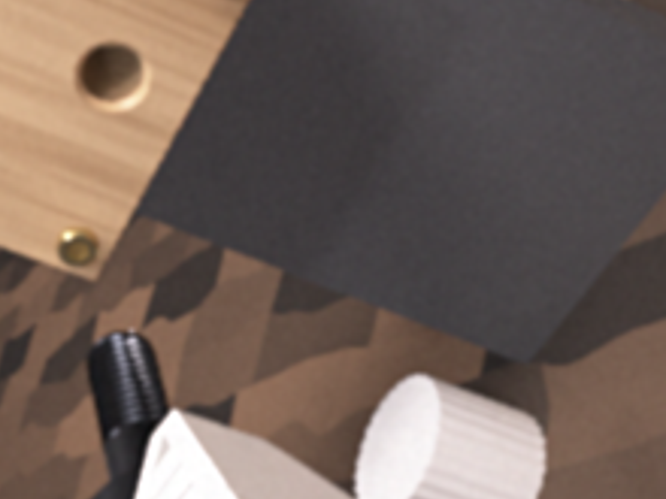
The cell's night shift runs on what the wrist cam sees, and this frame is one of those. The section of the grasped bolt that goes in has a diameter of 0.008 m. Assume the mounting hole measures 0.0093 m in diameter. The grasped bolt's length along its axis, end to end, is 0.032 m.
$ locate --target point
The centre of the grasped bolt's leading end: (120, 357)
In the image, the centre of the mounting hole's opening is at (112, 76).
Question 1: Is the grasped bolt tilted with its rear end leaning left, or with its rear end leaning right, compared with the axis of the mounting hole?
Right
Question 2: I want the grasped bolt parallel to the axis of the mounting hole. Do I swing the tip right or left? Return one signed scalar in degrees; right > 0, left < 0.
7
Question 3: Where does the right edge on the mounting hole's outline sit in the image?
(144, 75)
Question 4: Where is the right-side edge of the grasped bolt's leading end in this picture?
(154, 354)
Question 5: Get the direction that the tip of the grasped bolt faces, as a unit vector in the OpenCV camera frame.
[-0.12, -0.63, 0.77]
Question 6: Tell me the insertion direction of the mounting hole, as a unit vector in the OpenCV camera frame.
[0.00, -0.64, 0.77]
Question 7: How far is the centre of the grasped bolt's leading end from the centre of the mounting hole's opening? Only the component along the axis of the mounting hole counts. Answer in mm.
67.1 mm
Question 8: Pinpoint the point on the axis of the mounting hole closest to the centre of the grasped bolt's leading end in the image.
(119, 359)
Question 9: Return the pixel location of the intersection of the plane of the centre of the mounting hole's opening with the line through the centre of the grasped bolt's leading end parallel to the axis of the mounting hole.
(113, 75)
